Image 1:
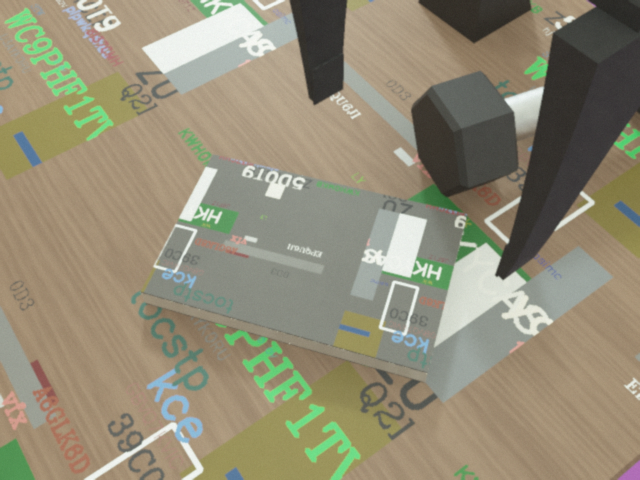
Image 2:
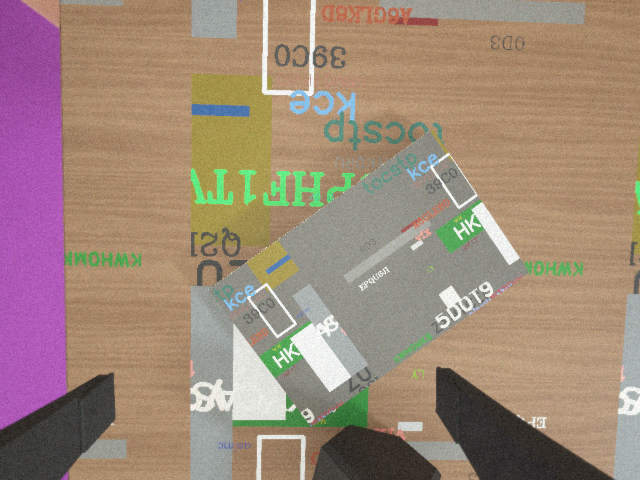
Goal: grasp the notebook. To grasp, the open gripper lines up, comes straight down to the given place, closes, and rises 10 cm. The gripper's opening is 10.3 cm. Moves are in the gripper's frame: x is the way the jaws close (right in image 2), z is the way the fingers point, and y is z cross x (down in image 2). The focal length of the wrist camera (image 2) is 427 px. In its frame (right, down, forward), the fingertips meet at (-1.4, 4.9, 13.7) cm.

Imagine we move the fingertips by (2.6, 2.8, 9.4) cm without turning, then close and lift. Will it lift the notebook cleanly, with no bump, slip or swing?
No

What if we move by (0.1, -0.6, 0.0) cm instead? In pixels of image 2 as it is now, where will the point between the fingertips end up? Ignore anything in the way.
(280, 375)
